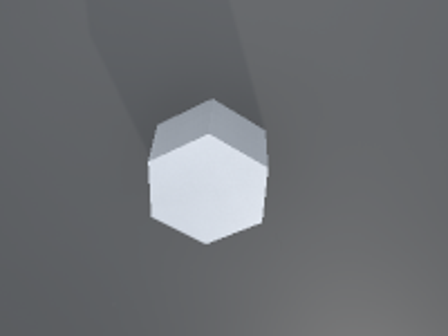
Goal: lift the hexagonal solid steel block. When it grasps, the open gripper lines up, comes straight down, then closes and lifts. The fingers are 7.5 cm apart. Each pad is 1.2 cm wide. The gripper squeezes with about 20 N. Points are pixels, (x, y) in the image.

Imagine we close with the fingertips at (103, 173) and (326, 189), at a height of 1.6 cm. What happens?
It's held firmly, and lifts cleanly.
